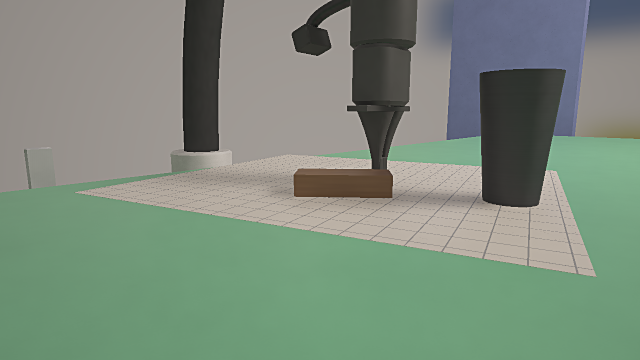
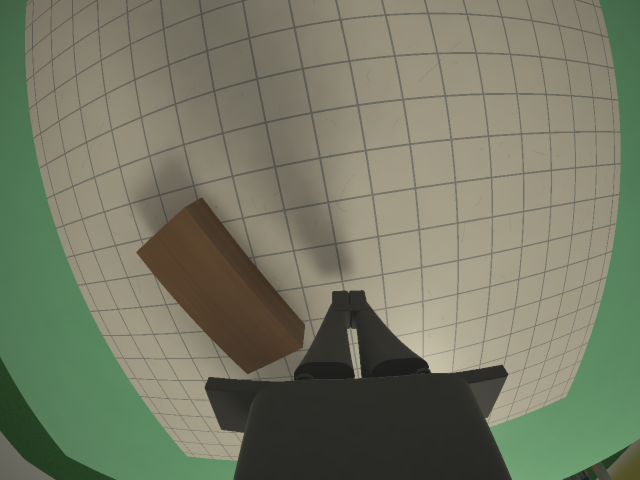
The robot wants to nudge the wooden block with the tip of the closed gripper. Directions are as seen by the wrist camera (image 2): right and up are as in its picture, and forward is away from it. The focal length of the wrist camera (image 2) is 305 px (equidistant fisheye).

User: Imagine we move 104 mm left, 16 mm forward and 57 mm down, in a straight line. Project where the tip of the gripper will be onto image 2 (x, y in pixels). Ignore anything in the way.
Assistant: (182, 374)

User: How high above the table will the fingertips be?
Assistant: 17 mm

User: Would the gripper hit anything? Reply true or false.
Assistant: true

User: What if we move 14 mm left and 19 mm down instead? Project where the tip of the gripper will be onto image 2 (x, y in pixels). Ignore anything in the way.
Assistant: (321, 335)

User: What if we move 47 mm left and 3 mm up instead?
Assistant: (258, 293)

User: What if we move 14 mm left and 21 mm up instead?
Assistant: (320, 258)
